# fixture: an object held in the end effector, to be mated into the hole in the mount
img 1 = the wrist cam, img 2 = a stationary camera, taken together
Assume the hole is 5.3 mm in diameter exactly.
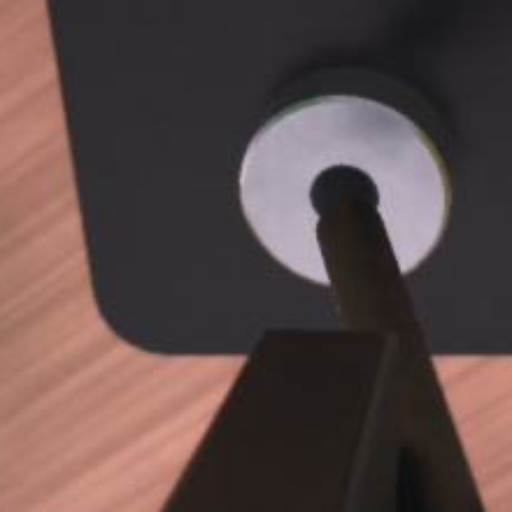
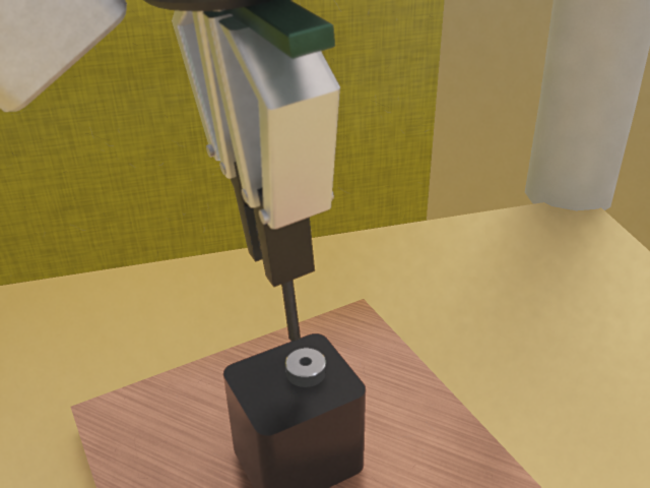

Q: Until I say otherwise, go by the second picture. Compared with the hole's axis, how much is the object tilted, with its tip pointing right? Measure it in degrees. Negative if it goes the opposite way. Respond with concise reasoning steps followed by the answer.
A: Tip at (294, 338)
20 mm back along its center line: (288, 292)
If it were straight, that would be at (292, 299)
The difference has a component of 3.8 px left
At about 2.66 px/mm, that's 3.8 / 2.66 = 1.4 mm
Its tail end leans asin(1.4 / 20) = 4° that way, so its tip points right
Answer: 4
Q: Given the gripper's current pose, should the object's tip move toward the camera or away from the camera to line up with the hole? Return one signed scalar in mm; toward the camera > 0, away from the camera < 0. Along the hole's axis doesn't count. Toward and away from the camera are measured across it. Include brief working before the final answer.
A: The second picture: tip at (294, 338), hole at (305, 361)
The first picture: tip at (348, 226), hole at (344, 196)
Let g be the gap along the axis, d the offset away from the second picture's camera, and s the offset to the right in the second picture
s ≈ -3.7 mm
In the second picture it looks 8.8 mm out along the axis: 0.72 g + 0.7 d + 0.01 s = 8.8
In the first picture it looks 0.9 mm across the axis (right is positive): 0.99 d - 0.11 s = 0.9
Solving: g = 11.8 mm, d = 0.5 mm
Answer: 0.5
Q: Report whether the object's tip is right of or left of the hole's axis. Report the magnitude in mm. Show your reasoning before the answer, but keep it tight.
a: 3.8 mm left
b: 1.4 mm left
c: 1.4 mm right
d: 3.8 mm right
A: Tip at (294, 338), hole at (305, 361)
Gap along the axis ≈ 11.9 mm
Pushed straight in, it lands at (296, 361)
Its miss has a component of 9.4 px left
Scale that way ≈ 2.5 px/mm
Offset = 9.4 / 2.5 = 3.8 mm
Answer: a
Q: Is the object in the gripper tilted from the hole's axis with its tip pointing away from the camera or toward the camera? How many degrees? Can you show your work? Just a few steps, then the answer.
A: Tip at (294, 338)
20 mm back along its center line: (288, 292)
If it were straight, that would be at (292, 299)
The difference has a component of 8.4 px away from the camera
At about 1.67 px/mm, that's 8.4 / 1.67 = 5.0 mm
Its tail end leans asin(5.0 / 20) = 14° that way, so its tip points toward the camera
Answer: Toward, 14°
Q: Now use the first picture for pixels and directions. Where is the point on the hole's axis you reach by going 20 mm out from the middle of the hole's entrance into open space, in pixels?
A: (308, 322)
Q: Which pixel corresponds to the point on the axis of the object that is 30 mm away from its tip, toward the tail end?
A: (425, 465)
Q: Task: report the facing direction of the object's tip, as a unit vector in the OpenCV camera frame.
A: [-0.24, -0.54, 0.81]
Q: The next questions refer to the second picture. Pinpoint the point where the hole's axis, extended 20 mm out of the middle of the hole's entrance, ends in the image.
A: (303, 323)
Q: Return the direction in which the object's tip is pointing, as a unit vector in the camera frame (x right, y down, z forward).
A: [0.10, 0.93, 0.35]
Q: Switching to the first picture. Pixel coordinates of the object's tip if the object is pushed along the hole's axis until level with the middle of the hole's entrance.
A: (367, 157)
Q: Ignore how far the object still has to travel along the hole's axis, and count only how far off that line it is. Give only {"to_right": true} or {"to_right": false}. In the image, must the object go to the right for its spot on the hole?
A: {"to_right": false}
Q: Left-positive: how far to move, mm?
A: 0.9 mm
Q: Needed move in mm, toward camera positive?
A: -3.7 mm
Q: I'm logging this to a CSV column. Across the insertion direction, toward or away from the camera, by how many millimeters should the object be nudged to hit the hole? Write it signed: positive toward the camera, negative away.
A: -3.7
